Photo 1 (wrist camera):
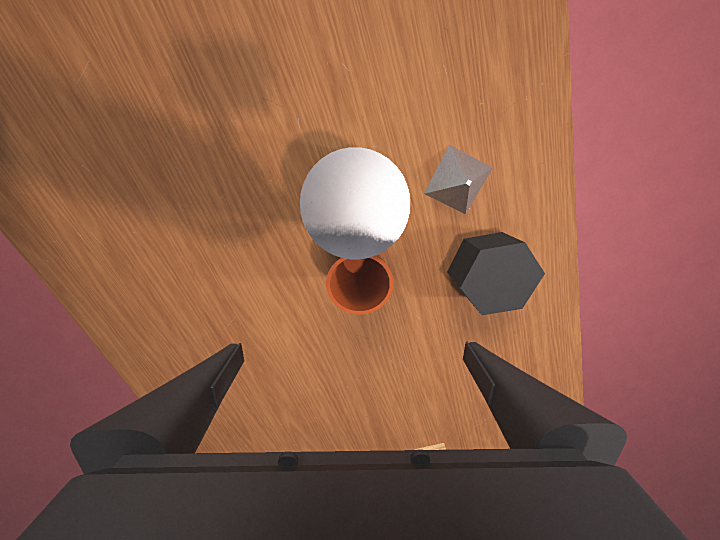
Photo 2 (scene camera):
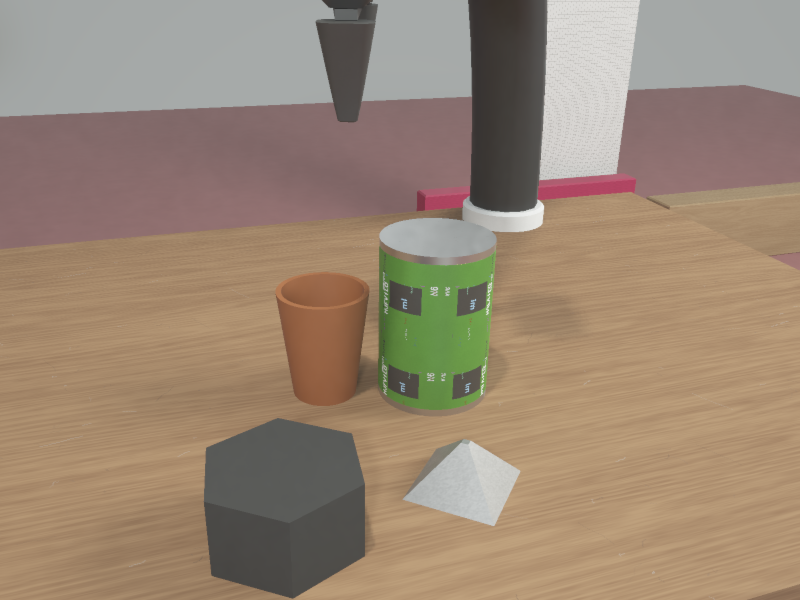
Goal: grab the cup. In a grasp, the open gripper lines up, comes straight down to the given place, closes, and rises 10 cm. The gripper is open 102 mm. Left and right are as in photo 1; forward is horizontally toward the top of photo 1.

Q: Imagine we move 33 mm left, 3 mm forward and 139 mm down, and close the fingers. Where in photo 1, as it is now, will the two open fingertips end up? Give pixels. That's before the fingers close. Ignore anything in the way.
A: [263, 254] and [373, 254]

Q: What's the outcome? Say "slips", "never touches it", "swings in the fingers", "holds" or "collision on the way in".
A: collision on the way in
